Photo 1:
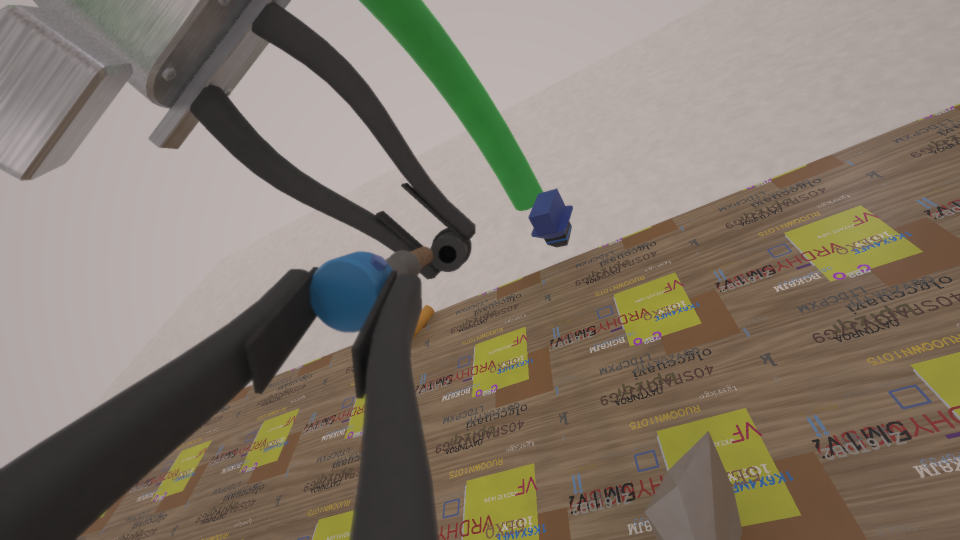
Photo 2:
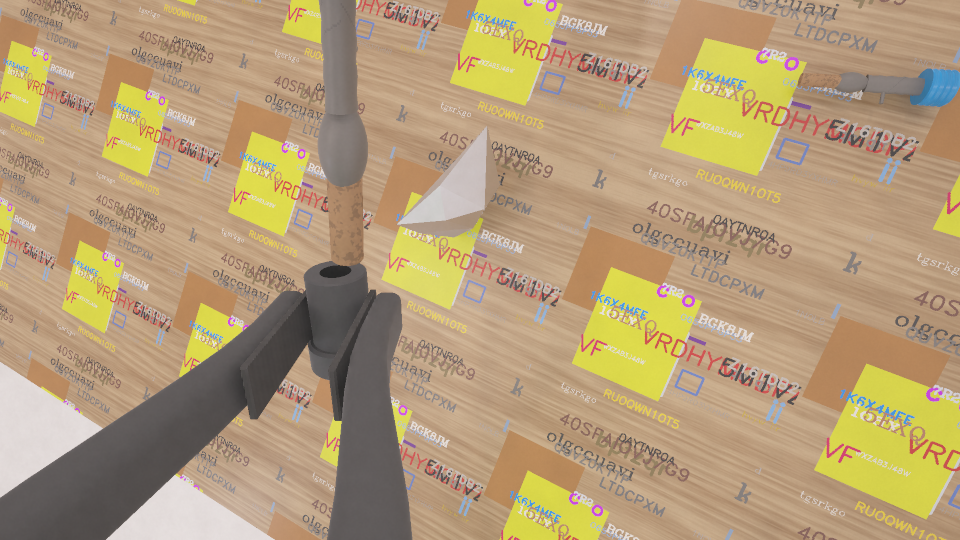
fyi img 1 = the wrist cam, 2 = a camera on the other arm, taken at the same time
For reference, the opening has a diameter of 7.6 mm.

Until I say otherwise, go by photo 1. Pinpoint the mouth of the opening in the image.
x=447, y=254

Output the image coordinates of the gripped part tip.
x=424, y=255

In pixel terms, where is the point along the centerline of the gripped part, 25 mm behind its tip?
x=404, y=265

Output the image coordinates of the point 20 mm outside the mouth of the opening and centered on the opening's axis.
x=442, y=262

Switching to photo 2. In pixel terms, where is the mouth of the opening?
x=335, y=271

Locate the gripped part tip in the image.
x=347, y=258

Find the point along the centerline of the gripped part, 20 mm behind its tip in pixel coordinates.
x=344, y=174

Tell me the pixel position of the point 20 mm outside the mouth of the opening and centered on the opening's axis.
x=325, y=192

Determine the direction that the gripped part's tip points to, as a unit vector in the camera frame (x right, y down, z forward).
[-0.11, 0.86, 0.50]

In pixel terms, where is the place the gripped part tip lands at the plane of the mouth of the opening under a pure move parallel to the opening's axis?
x=350, y=283

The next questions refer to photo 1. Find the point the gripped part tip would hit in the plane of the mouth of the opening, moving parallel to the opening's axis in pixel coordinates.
x=426, y=253

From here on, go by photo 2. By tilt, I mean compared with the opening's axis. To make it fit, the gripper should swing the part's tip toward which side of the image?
Right

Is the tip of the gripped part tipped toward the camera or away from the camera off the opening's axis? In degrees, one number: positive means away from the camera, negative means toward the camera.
7

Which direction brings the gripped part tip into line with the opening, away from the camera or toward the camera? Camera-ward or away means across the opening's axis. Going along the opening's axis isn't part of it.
Away
